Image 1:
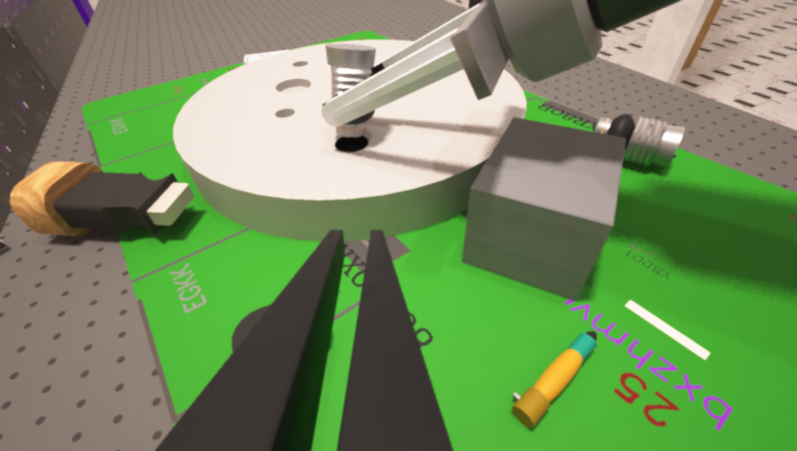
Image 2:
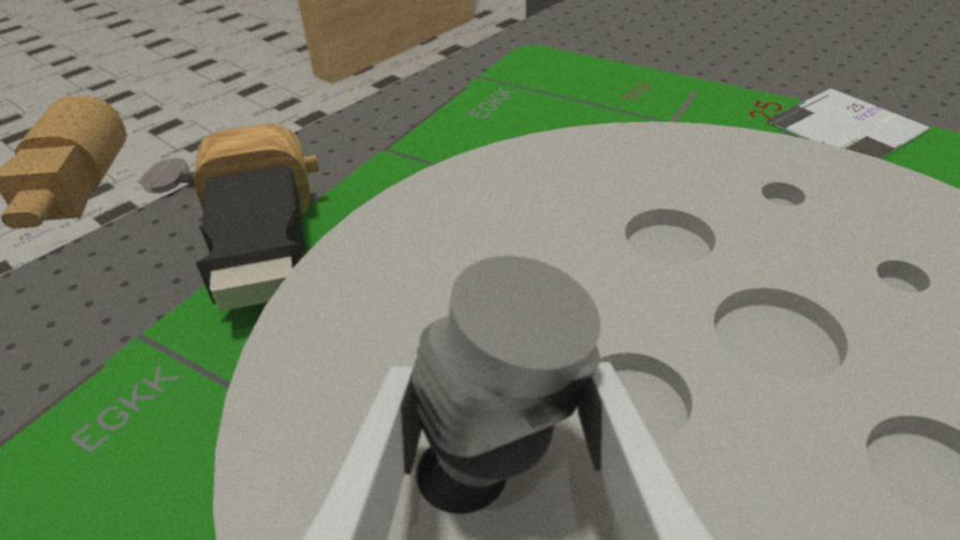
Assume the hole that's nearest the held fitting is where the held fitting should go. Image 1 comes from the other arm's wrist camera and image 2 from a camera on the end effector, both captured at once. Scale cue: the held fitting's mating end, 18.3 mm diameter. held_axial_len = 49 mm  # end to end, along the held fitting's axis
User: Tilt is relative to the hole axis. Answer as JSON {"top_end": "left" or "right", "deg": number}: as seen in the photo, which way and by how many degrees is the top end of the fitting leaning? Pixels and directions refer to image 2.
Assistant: {"top_end": "right", "deg": 14}

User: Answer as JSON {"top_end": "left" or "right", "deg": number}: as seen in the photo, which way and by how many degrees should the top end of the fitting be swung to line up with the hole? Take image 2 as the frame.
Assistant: {"top_end": "left", "deg": 14}

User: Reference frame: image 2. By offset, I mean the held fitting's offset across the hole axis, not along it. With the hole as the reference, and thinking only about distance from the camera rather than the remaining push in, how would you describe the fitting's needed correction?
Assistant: Closer to the camera

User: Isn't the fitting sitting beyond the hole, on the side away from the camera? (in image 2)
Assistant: Yes

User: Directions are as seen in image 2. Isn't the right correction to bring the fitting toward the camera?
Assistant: Yes

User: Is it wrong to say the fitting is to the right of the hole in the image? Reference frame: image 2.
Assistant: No

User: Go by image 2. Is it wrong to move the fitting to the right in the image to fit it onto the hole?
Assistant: Yes

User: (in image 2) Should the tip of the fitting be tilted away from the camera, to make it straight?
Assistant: No
